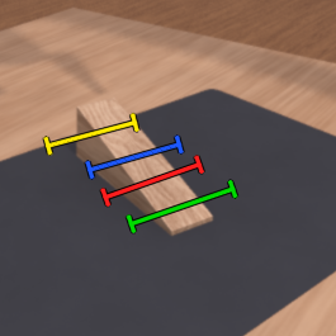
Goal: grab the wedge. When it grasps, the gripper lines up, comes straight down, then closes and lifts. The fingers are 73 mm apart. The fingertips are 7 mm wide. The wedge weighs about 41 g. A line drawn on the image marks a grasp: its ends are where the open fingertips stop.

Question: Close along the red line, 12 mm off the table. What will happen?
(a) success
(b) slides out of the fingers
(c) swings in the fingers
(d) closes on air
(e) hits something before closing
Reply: a
